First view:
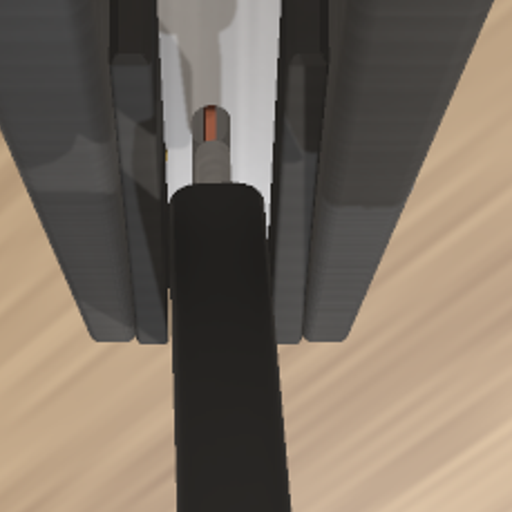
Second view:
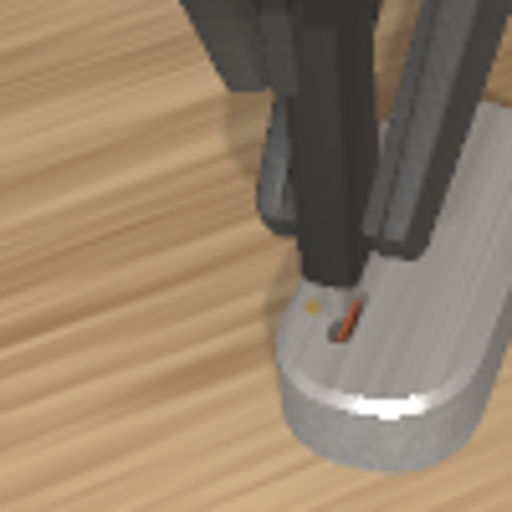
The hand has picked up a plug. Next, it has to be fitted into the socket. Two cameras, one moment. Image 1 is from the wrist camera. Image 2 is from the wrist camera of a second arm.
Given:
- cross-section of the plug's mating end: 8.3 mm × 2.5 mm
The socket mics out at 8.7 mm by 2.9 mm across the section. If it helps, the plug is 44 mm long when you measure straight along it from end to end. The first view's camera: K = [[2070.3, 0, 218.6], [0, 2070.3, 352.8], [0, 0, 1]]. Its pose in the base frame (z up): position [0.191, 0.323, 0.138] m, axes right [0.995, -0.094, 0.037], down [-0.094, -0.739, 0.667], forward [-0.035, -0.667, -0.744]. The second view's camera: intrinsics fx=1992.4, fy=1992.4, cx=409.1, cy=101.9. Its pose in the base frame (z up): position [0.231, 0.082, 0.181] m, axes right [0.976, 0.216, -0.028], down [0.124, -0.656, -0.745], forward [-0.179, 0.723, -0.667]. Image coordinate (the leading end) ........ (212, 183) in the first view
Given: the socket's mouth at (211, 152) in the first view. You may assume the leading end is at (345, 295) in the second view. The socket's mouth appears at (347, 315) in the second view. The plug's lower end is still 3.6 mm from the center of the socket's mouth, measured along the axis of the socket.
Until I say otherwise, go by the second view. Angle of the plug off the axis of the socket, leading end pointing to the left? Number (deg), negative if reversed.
0

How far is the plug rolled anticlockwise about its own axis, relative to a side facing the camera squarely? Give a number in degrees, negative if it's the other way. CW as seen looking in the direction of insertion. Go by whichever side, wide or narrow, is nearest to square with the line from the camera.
-22

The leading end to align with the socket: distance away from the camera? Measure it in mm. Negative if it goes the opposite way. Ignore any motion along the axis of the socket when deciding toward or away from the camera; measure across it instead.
0
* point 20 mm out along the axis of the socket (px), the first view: (221, 326)
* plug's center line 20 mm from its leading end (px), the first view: (223, 364)
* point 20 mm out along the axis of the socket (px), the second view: (338, 190)
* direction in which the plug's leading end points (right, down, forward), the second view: [0.03, 0.74, 0.67]
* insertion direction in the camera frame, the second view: [0.03, 0.74, 0.67]
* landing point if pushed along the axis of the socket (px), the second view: (347, 316)
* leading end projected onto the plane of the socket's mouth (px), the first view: (211, 154)
